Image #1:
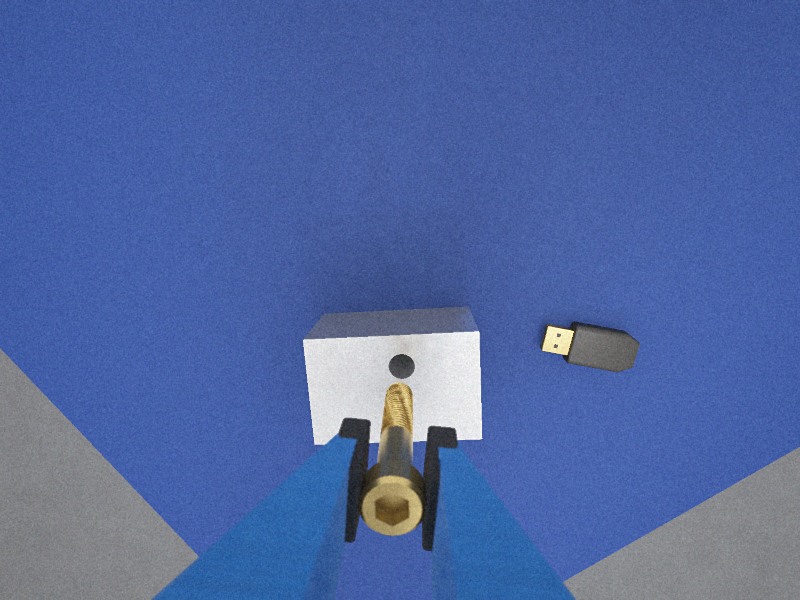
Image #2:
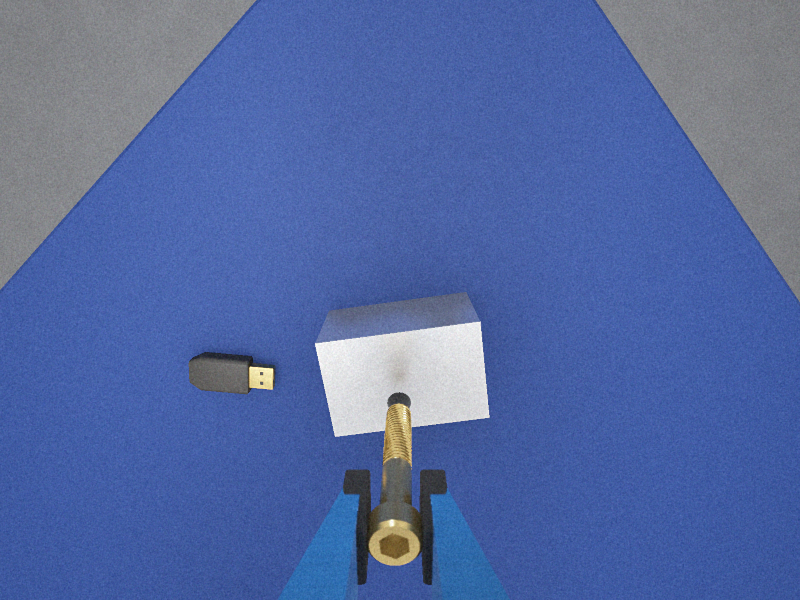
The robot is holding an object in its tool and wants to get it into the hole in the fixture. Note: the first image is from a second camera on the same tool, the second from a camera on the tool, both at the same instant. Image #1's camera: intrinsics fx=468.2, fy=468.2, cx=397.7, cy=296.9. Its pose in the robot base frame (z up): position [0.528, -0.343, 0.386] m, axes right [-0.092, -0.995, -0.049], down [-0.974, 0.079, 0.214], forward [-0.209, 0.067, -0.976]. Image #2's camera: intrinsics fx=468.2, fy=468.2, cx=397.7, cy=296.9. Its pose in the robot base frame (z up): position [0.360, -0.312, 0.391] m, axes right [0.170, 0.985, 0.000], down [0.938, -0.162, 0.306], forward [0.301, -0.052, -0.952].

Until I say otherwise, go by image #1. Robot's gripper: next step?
Shift the object 4.5 mm towards the camera. Then guide it straight in.
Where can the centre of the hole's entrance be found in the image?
(401, 366)
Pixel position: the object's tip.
(399, 394)
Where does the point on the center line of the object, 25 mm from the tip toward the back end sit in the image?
(397, 427)
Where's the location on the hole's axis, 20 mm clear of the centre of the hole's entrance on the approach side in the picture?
(399, 387)
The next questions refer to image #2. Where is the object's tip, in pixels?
(398, 413)
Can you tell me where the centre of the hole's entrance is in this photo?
(399, 402)
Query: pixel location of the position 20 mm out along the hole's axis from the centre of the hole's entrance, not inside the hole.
(399, 429)
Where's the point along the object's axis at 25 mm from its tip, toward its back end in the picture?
(397, 454)
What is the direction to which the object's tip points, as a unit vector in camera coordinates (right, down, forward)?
[0.02, -0.32, 0.95]
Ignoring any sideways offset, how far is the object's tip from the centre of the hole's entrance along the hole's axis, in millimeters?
16.1 mm
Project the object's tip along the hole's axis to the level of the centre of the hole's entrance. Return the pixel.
(398, 393)
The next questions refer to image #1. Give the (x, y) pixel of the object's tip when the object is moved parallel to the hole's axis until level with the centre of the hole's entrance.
(401, 377)
